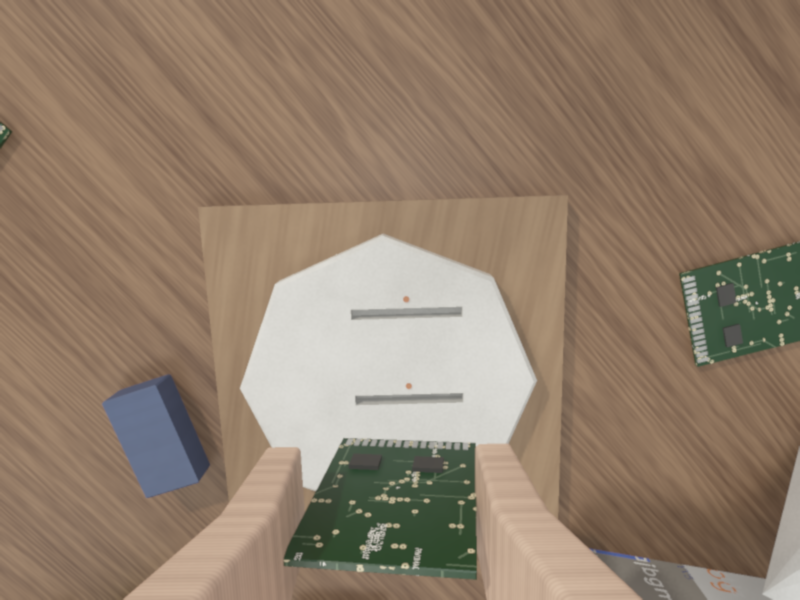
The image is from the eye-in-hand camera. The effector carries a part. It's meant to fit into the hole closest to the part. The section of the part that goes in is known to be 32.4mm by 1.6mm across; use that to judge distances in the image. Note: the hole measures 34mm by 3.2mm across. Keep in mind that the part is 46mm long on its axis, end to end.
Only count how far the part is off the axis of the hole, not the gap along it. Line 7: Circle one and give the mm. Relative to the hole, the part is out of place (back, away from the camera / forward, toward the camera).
Forward, toward the camera, 4.5 mm
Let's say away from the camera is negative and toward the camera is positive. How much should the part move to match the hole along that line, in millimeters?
-4.5 mm
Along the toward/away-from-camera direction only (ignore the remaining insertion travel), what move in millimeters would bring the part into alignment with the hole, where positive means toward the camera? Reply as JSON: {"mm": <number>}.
{"mm": -4.5}
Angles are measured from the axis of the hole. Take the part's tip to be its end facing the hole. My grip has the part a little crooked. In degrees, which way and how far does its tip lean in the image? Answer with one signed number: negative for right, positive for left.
-6.9°
